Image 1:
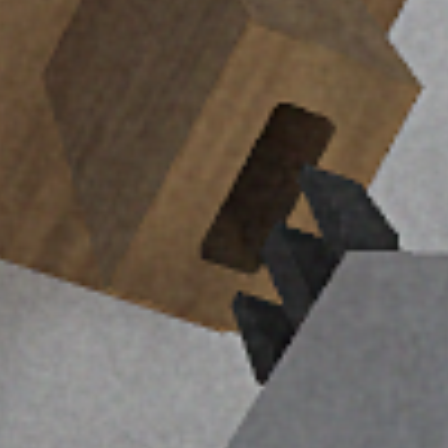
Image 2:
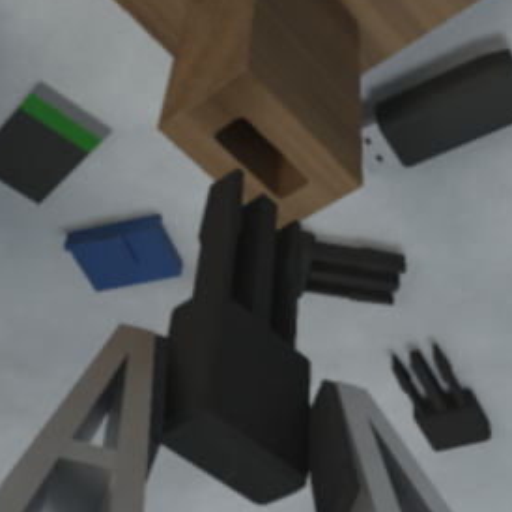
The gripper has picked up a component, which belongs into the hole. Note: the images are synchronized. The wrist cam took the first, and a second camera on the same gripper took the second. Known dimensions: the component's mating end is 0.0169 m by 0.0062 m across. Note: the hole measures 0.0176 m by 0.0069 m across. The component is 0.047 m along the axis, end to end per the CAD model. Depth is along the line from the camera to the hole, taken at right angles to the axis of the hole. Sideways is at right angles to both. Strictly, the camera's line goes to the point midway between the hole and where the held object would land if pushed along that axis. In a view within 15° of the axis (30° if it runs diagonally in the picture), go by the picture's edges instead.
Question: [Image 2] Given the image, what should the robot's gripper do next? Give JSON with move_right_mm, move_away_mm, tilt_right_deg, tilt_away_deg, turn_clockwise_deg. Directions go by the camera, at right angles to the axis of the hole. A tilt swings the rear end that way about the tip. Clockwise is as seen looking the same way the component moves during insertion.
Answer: {"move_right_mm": 0.2, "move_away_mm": -0.2, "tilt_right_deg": 0, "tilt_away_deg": 0, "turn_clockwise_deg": 1}

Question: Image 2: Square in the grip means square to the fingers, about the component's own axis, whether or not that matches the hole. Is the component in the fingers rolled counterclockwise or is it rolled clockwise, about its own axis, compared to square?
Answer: Clockwise
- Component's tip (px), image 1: [296, 244]
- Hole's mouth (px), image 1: [267, 189]
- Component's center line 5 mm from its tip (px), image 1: [308, 270]
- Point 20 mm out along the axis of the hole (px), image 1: [316, 290]
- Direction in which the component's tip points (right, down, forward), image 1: [-0.32, -0.28, 0.91]
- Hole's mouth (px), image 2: [262, 159]
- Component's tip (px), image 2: [256, 205]
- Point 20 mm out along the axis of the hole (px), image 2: [253, 243]
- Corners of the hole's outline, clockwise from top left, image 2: [210, 135], [242, 114], [311, 182], [280, 200]
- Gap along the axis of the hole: 11.3 mm
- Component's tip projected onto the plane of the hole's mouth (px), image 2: [260, 160]
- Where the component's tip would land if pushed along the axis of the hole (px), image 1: [269, 190]
